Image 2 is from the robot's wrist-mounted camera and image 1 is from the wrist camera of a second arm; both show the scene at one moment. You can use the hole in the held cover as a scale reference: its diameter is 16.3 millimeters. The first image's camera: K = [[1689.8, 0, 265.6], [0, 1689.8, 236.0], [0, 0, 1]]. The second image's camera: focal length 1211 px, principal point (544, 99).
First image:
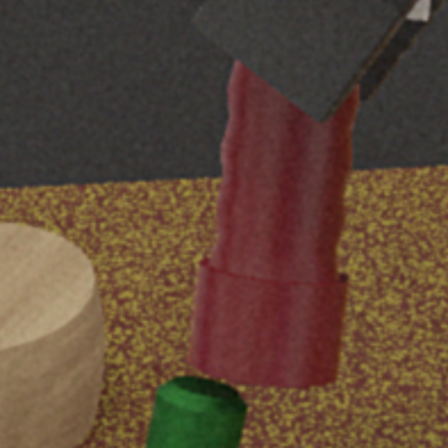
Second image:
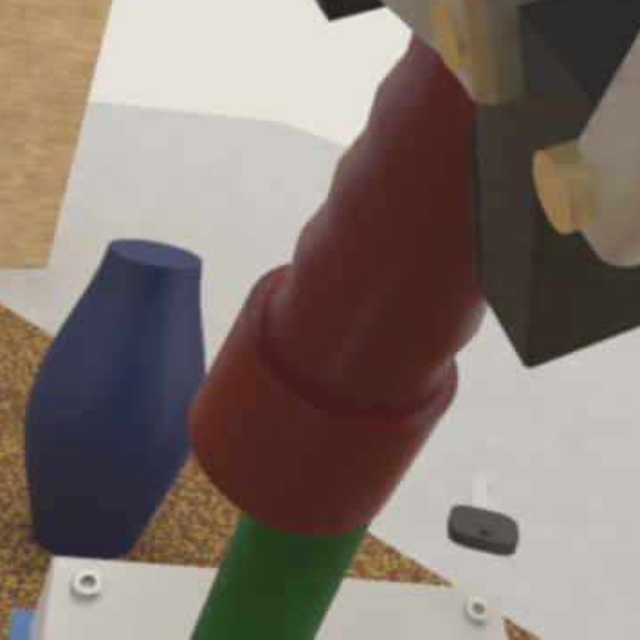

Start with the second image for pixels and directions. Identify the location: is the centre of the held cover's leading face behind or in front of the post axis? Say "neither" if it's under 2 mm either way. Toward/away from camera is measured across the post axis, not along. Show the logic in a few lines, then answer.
The second image: leading end at (294, 445), post at (340, 440)
The first image: leading end at (262, 370), post at (205, 386)
Let g be the gap along the axis, d the offset away from the second image's camera, and s the offset to the right in the second image
s ≈ -4.6 mm
In the second image it looks -2.3 mm out along the axis: 0.72 g + 0.7 d + 0.01 s = -2.3
In the first image it looks 4.4 mm out along the axis: 0.96 g - 0.19 d + 0.19 s = 4.4
Solving: g = 4.0 mm, d = -7.4 mm
=> in front
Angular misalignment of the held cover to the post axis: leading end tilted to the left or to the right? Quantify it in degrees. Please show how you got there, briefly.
Leading end at (294, 445)
30 mm back along its center line: (410, 245)
If it were straight, that would be at (381, 239)
The difference has a component of 28.8 px to the right
At about 9.96 px/mm, that's 28.8 / 9.96 = 2.9 mm
Its tail end leans asin(2.9 / 30) = 6° that way, so its leading end points to the left
=> 6 degrees left
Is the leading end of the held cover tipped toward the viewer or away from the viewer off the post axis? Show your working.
Leading end at (294, 445)
30 mm back along its center line: (410, 245)
If it were straight, that would be at (381, 239)
The difference has a component of 7.2 px away from the viewer
At about 5.81 px/mm, that's 7.2 / 5.81 = 1.2 mm
Its tail end leans asin(1.2 / 30) = 2° that way, so its leading end points toward the viewer
=> toward
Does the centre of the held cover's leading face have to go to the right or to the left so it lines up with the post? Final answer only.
right
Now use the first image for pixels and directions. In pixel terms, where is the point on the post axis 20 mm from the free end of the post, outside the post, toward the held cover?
(230, 266)
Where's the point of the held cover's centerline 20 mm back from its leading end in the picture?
(276, 247)
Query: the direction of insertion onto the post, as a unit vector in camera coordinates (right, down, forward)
[-0.21, 0.96, 0.18]
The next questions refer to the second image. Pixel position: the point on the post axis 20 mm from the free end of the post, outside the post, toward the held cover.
(395, 317)
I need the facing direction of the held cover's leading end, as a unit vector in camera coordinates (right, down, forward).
[-0.47, 0.79, 0.40]
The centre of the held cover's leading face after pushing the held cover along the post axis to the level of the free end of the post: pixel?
(283, 469)
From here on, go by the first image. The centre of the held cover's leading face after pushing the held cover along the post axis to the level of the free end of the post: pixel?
(257, 394)
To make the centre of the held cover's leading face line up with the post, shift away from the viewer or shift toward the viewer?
toward
